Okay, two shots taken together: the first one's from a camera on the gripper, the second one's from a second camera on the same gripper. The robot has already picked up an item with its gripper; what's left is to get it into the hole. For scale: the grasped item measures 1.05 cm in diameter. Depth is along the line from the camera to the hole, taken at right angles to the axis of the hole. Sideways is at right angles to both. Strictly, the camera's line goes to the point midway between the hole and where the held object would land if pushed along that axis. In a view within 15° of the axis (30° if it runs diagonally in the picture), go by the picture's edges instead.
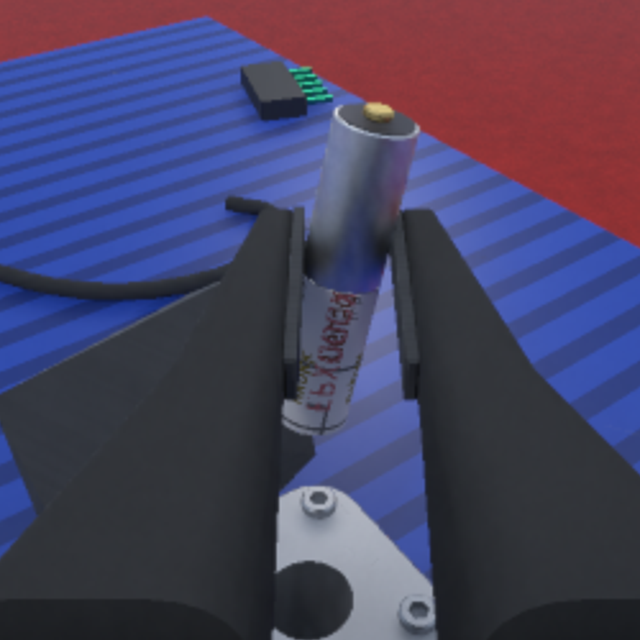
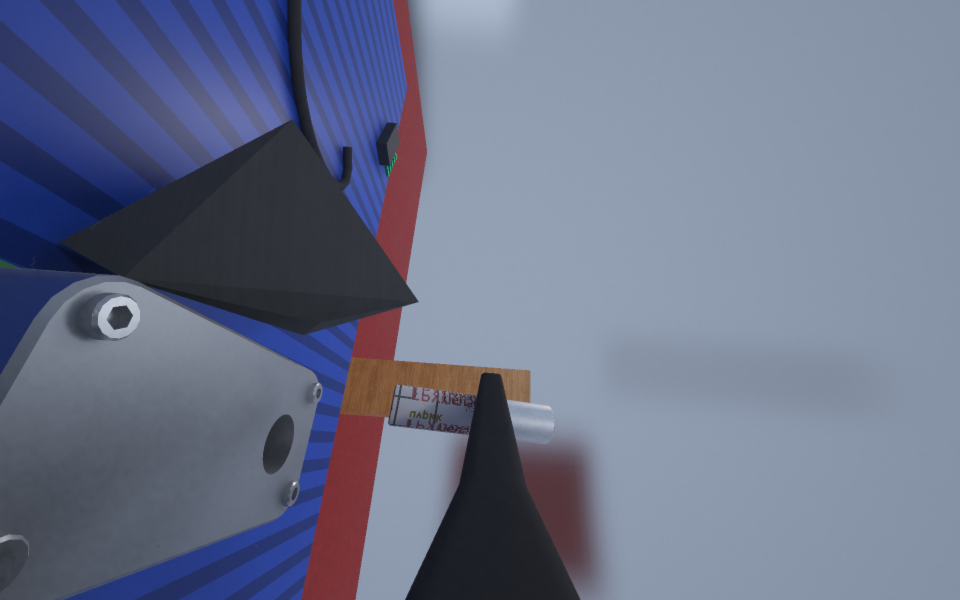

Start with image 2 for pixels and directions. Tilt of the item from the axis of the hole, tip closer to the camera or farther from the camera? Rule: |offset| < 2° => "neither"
closer
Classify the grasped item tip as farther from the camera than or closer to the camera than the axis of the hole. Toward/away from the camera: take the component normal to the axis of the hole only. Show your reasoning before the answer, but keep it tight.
Image 2: tip at (391,404), hole at (279,443)
Image 1: tip at (309,412), hole at (308,599)
Let g be the gap along the axis, d the offset away from image 2's camera, and s the offset downward in image 2
s ≈ -10.7 mm
In image 2 it looks 23.4 mm out along the axis: 0.9 g + 0.43 d + 0.03 s = 23.4
In image 1 it looks 0.8 mm across the axis (right is positive): 0.81 d + 0.58 s = 0.8
Solving: g = 22.2 mm, d = 8.6 mm
Final answer: farther
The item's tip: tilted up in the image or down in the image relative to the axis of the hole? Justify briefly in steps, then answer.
Tip at (391,404)
30 mm back along its center line: (500,418)
If it were straight, that would be at (505,412)
The difference has a component of 5.2 px down in the image
At about 3.88 px/mm, that's 5.2 / 3.88 = 1.3 mm
Its rear end leans asin(1.3 / 30) = 2° that way, so its tip points up in the image
Final answer: up
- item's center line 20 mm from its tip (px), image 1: (337,290)
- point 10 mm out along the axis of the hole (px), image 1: (307,551)
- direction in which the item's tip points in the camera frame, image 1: [-0.19, 0.88, 0.44]
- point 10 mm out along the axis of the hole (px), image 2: (323,446)
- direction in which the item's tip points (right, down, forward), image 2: [-0.96, -0.19, -0.19]
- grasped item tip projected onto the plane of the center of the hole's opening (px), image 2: (306,398)
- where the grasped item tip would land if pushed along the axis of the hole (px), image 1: (311,520)
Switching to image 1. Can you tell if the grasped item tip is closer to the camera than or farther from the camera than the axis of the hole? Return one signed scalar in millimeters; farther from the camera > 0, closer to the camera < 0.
13.7
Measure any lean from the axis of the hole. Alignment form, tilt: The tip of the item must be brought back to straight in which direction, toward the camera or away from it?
The tip must be brought back 5° away from the camera.
